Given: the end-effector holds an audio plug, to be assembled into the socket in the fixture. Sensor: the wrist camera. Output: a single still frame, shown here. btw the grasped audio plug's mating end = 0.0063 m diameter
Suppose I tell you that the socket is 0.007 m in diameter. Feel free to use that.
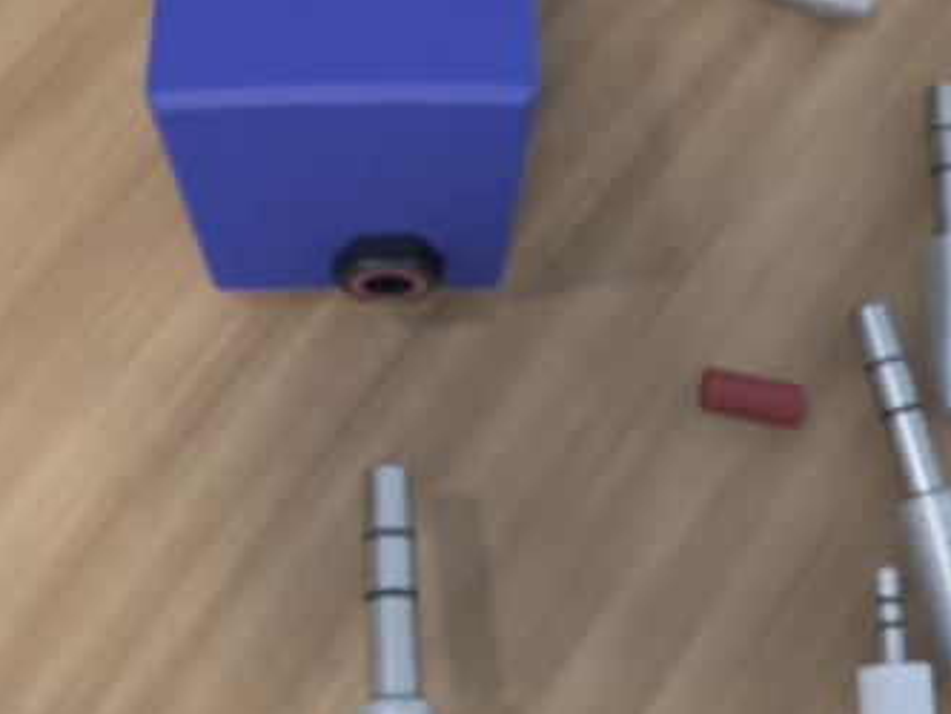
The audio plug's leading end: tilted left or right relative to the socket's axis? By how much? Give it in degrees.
2 degrees left
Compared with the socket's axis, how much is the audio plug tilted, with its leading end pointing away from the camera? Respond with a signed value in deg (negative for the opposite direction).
8
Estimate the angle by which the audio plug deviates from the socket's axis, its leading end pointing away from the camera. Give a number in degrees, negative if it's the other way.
8
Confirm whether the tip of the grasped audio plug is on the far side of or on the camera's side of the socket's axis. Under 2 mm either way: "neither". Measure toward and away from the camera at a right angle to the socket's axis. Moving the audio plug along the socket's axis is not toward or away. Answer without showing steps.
camera's side
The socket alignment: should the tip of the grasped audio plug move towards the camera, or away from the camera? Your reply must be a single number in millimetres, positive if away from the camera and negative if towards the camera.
3
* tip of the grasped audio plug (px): [385, 468]
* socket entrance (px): [388, 285]
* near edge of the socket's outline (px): [388, 273]
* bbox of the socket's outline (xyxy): [361, 273, 415, 295]
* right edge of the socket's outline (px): [415, 285]
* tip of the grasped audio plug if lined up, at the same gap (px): [387, 474]
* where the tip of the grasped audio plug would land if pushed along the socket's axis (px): [386, 276]
